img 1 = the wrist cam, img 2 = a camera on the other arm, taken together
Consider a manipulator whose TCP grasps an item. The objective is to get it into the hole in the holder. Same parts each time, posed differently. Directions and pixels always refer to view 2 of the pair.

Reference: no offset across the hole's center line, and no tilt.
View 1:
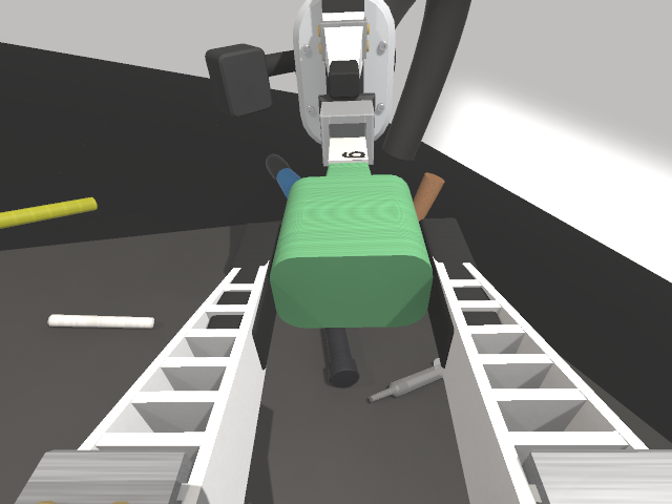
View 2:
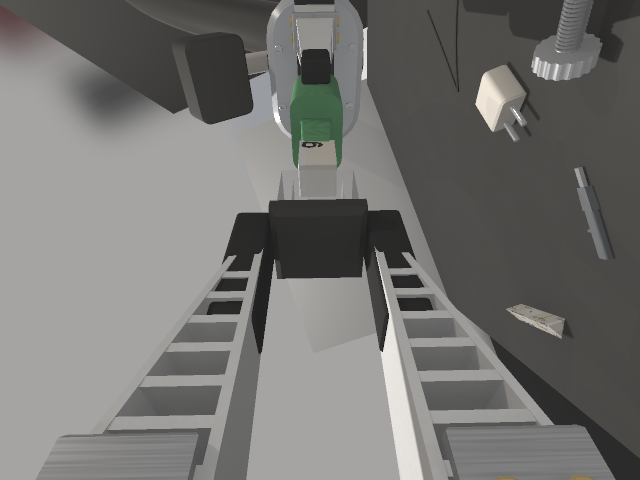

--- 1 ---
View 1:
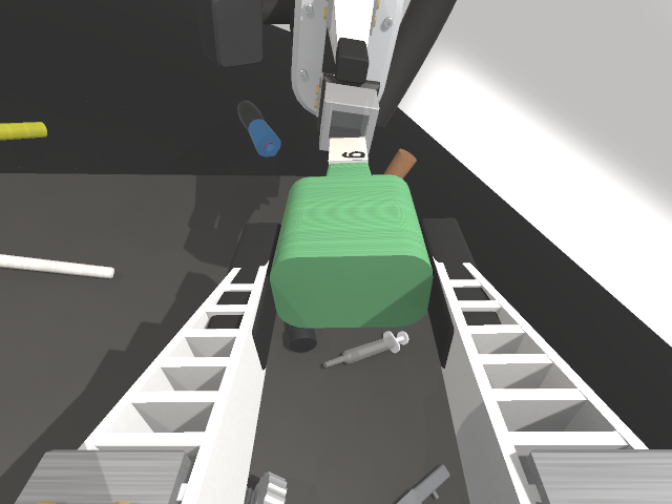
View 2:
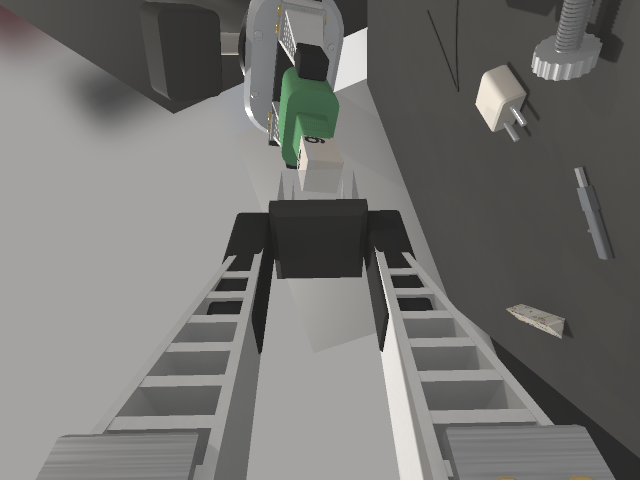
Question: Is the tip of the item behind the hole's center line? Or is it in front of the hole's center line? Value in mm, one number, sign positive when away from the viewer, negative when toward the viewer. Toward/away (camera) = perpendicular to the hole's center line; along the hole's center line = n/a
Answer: 0.1

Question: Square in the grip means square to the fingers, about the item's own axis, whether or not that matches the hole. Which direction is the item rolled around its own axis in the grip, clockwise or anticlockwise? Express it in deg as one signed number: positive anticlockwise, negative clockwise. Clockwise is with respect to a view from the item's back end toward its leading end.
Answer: 0

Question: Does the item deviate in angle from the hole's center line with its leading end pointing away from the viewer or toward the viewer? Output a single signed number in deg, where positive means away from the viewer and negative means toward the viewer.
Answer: 2

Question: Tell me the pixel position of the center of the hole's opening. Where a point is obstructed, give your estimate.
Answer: x=318, y=199

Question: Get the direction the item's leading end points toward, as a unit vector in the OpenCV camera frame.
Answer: [0.14, 0.64, -0.76]

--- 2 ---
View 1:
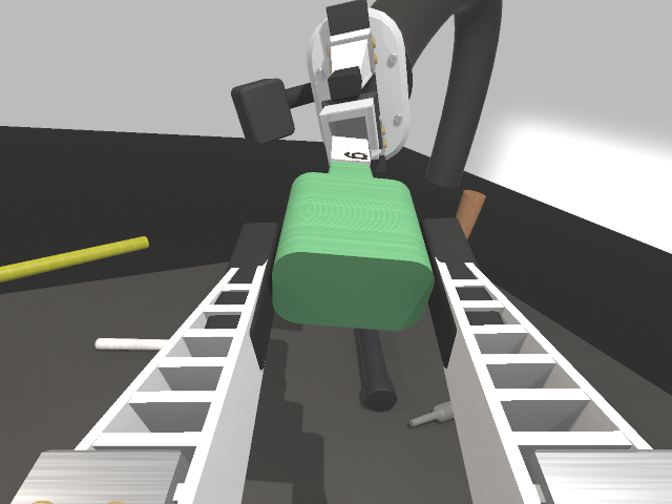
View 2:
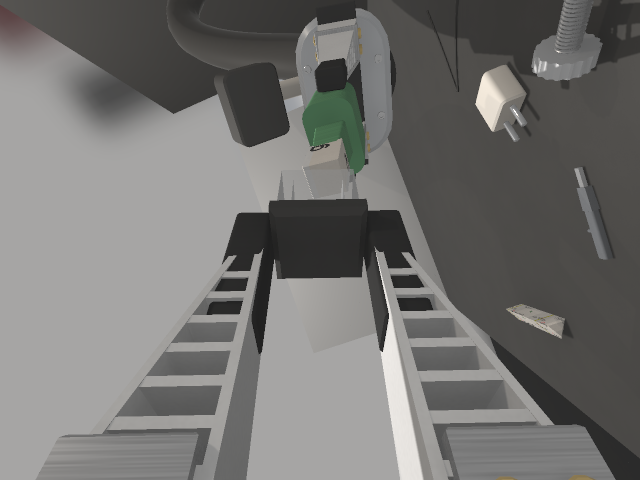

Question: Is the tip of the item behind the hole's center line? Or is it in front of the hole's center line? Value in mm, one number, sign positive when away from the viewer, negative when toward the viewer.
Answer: 0.0

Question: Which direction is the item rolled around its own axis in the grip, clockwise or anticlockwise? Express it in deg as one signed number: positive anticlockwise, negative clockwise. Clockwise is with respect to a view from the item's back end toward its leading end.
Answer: -8

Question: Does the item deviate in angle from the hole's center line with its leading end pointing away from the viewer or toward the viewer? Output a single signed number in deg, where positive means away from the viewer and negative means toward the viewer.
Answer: -4

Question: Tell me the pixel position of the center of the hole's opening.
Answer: x=318, y=199

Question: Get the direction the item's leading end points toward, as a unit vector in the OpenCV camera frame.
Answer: [-0.11, 0.57, -0.81]
